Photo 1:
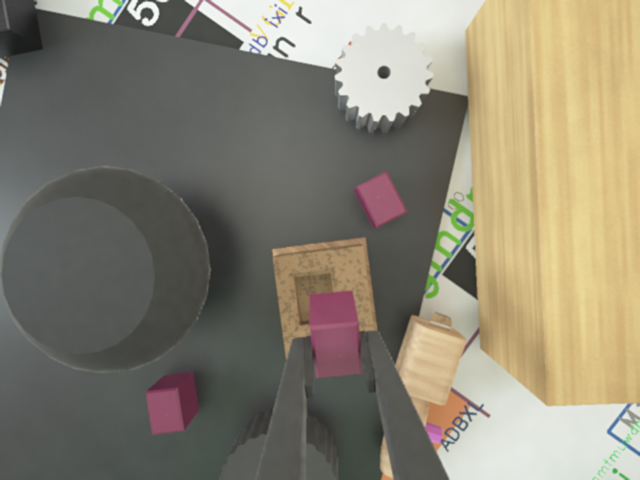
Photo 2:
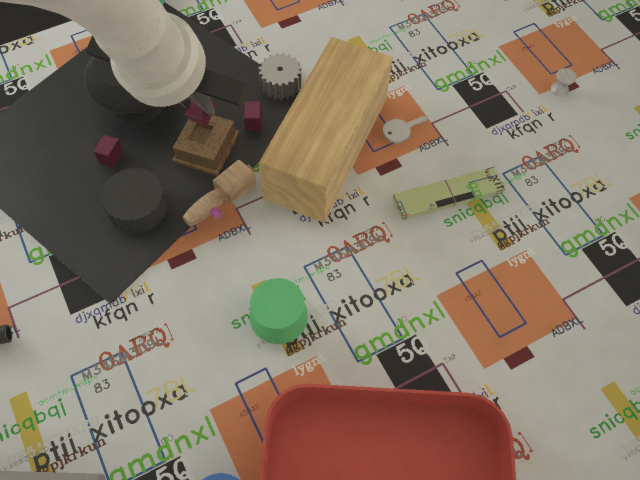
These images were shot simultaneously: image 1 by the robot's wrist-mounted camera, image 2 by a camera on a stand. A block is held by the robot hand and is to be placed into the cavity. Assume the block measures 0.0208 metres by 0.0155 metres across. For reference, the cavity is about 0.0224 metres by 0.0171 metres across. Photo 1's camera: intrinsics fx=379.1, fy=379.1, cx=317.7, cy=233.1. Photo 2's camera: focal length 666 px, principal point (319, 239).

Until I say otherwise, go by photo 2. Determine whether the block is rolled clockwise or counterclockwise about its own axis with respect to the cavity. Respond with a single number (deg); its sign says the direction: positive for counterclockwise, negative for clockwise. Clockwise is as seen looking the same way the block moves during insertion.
-2
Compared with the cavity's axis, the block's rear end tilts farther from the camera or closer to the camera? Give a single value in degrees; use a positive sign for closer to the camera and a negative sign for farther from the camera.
17
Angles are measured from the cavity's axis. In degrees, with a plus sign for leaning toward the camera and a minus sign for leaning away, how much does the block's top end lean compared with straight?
+17°
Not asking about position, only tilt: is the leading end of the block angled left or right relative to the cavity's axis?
Right
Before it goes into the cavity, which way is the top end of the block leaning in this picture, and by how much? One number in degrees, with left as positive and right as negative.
11°
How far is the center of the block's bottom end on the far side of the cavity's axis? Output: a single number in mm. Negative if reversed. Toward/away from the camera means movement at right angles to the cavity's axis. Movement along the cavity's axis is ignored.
-5.2
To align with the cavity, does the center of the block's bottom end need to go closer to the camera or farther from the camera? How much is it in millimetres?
Farther, 5.2 mm
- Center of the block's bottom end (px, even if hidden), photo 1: (333, 315)
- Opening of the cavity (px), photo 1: (315, 300)
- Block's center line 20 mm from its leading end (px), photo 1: (336, 350)
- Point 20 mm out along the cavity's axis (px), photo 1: (312, 310)
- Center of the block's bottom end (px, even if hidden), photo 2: (203, 113)
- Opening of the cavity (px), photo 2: (200, 131)
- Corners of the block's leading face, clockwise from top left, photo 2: (200, 101), (214, 106), (206, 125), (193, 120)
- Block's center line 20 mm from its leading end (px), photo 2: (197, 106)
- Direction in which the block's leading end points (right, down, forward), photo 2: [0.09, 0.14, 0.99]
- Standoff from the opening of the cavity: 30.6 mm
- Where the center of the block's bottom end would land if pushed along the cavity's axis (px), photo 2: (208, 134)
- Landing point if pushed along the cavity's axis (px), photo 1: (333, 298)
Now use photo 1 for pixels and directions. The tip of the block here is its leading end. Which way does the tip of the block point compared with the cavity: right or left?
Left
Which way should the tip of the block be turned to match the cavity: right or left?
Right
